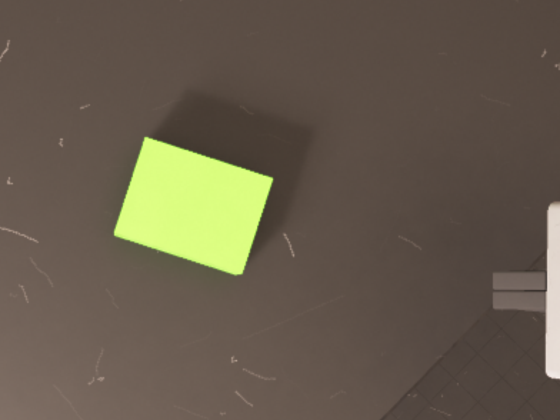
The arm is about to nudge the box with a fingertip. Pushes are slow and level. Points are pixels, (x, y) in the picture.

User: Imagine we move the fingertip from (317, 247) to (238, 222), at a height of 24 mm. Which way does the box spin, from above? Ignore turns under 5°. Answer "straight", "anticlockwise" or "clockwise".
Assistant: straight
